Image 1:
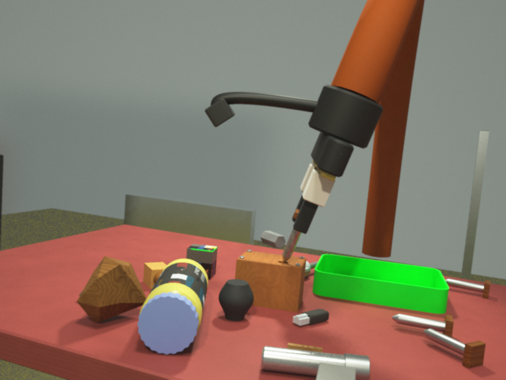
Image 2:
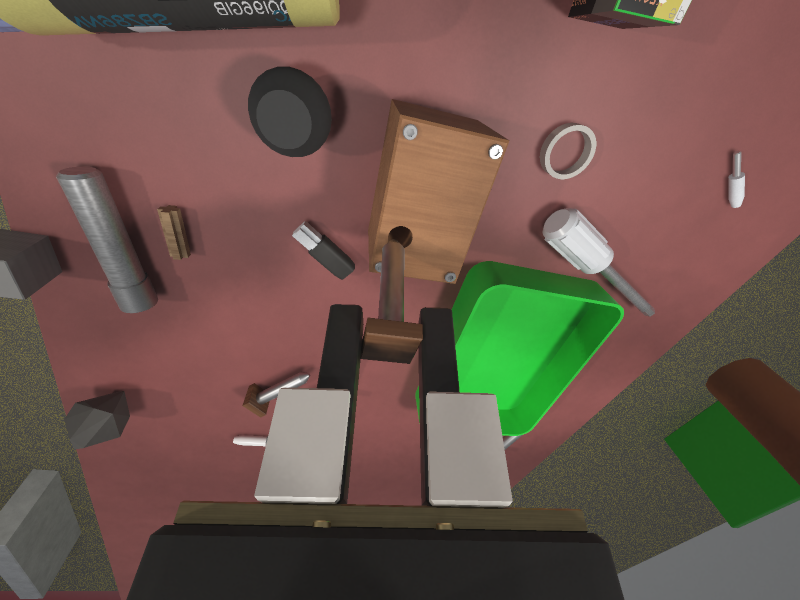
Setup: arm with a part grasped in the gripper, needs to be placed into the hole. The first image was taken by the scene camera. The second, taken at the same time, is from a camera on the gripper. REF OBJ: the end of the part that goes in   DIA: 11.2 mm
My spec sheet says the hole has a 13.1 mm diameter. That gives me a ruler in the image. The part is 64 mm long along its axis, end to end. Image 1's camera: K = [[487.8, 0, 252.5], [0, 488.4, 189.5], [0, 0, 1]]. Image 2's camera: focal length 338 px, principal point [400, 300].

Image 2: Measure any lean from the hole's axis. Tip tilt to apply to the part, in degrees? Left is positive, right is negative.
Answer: +8°

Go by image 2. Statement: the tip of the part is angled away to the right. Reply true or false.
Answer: true

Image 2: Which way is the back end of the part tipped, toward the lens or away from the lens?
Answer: Away from the lens

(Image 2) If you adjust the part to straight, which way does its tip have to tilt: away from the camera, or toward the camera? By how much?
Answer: Away from the camera, 16 degrees

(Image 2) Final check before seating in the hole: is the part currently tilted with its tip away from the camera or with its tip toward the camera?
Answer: It is tilted with its tip 16° toward the camera.

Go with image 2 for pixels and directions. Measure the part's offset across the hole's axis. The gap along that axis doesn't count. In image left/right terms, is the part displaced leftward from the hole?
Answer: Yes

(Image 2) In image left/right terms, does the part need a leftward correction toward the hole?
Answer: No

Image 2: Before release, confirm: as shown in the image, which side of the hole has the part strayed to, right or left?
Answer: Left
